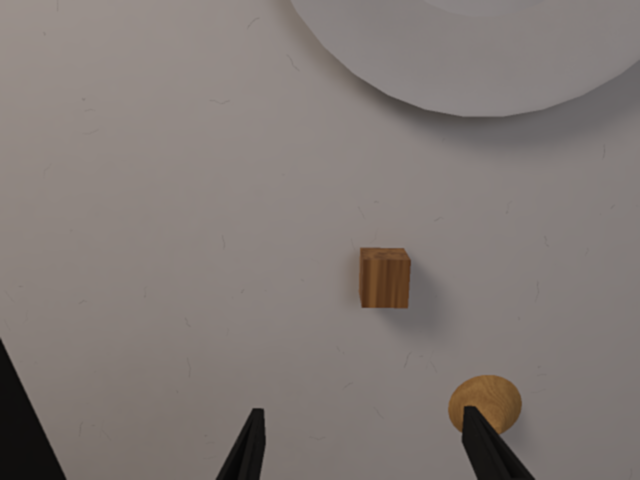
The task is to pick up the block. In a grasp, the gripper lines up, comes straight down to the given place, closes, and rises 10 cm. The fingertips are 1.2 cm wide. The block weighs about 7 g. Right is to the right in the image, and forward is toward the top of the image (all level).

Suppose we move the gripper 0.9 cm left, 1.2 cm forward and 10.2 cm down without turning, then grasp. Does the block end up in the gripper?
No

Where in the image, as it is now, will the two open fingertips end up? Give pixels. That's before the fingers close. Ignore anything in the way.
(271, 274) and (387, 272)

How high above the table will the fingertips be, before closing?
0.9 cm
